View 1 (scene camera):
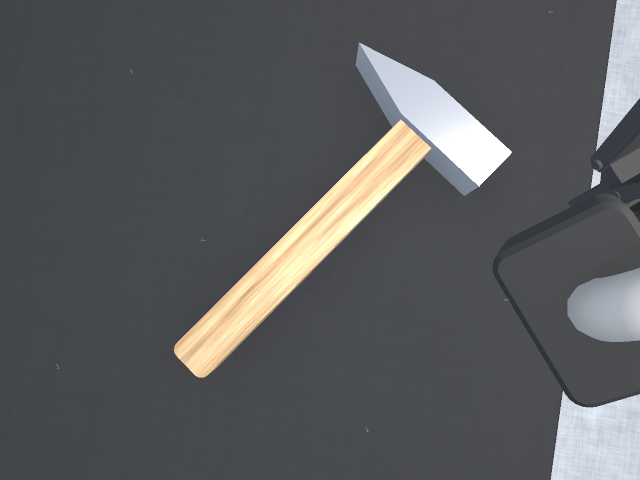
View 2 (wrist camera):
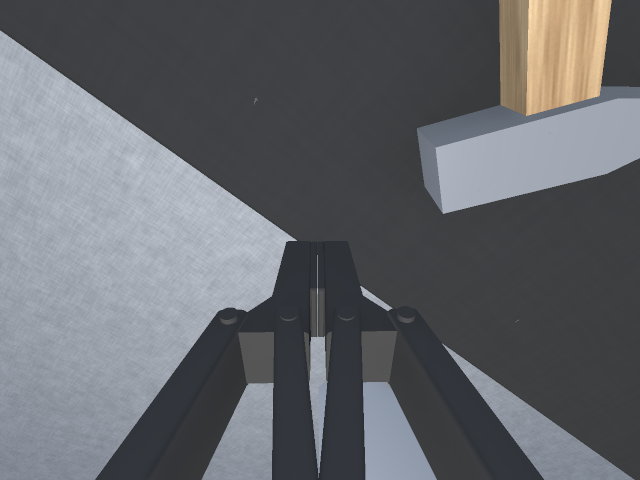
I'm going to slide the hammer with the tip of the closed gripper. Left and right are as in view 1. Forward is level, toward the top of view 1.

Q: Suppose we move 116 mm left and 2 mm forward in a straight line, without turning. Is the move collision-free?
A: Yes
